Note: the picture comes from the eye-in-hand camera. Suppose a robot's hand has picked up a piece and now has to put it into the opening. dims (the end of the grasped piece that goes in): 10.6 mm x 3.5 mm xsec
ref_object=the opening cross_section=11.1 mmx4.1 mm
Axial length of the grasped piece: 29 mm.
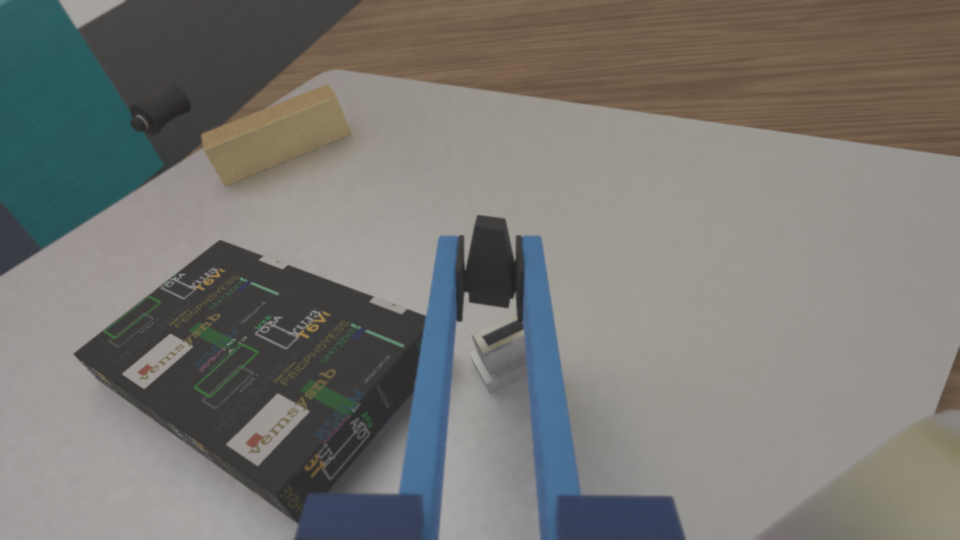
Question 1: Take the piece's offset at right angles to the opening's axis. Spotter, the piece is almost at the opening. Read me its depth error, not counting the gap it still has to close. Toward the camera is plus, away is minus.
-3.6 mm
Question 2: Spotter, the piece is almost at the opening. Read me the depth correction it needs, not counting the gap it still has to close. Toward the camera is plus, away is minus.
+3.6 mm
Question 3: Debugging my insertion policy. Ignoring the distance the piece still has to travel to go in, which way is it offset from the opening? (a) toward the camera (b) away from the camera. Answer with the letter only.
b
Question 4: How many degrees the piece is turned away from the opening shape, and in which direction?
34° clockwise
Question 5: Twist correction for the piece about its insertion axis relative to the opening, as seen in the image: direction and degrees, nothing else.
counterclockwise 34°
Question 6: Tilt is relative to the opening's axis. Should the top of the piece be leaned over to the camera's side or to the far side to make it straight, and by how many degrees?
To the far side, 12 degrees.
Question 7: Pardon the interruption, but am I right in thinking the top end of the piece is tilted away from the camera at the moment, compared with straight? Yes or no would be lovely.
No
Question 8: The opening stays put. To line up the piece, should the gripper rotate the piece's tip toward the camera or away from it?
Rotate the tip 12° toward the camera.
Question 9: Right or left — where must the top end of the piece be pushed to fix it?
It must be pushed to the left.
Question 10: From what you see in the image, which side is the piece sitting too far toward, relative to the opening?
The left
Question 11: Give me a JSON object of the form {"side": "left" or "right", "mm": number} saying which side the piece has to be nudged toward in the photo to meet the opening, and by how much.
{"side": "right", "mm": 1.1}
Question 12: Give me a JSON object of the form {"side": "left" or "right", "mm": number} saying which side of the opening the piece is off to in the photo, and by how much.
{"side": "left", "mm": 1.1}
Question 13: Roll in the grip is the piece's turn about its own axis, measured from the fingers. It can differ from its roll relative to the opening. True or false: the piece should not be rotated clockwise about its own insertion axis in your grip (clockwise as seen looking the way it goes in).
True
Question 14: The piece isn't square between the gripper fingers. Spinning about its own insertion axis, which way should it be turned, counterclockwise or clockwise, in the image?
counterclockwise
